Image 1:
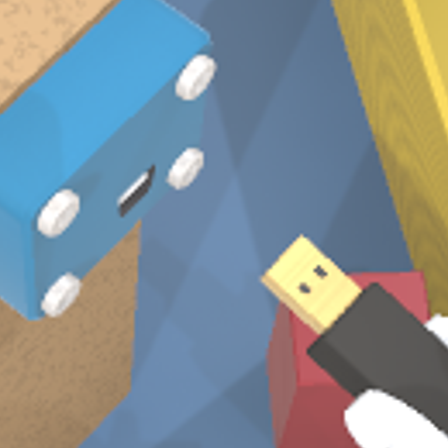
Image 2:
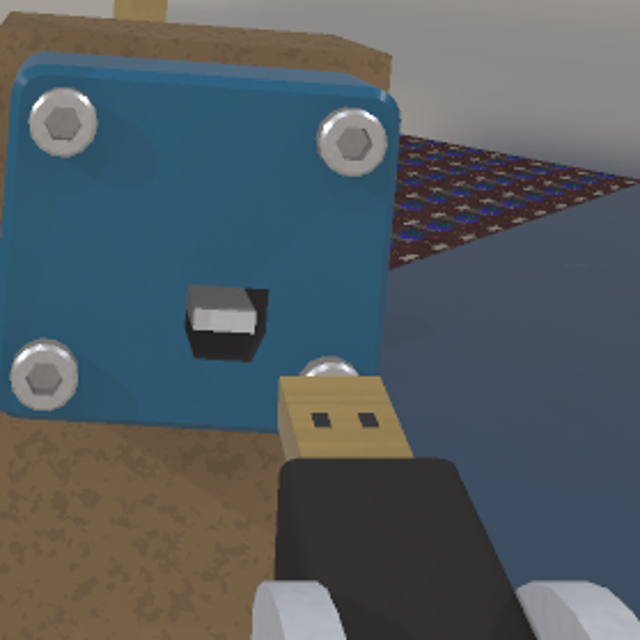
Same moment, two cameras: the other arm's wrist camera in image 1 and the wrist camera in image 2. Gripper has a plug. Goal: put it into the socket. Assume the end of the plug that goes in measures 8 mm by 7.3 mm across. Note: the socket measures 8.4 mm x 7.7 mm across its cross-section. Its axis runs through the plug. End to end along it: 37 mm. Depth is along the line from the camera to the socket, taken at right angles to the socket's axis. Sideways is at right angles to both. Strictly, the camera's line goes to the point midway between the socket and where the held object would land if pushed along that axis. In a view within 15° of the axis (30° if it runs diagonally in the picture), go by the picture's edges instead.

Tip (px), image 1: [278, 260]
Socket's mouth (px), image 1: [136, 192]
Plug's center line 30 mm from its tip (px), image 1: [431, 401]
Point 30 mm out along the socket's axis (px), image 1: [293, 311]
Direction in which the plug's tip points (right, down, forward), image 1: [-0.72, -0.68, 0.12]
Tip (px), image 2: [326, 413]
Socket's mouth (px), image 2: [225, 323]
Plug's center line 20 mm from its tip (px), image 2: [392, 617]
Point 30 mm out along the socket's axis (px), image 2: [285, 466]
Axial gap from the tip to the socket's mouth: 23.5 mm
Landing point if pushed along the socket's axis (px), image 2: [270, 313]
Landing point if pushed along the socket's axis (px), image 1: [156, 168]

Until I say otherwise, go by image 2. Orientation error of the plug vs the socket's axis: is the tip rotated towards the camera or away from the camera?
Towards

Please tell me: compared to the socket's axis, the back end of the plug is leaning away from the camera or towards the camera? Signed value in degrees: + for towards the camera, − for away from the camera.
-10

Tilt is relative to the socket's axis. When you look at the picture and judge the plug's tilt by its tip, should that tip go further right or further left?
The tip should go further left.

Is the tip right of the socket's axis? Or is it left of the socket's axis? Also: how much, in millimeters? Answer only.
Right, 4.6 mm

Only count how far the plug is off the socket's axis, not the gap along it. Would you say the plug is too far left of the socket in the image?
No

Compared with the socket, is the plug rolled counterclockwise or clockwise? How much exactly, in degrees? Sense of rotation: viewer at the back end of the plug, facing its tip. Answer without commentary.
Counterclockwise, 4°

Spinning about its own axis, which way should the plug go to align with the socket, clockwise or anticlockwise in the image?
It should go clockwise.
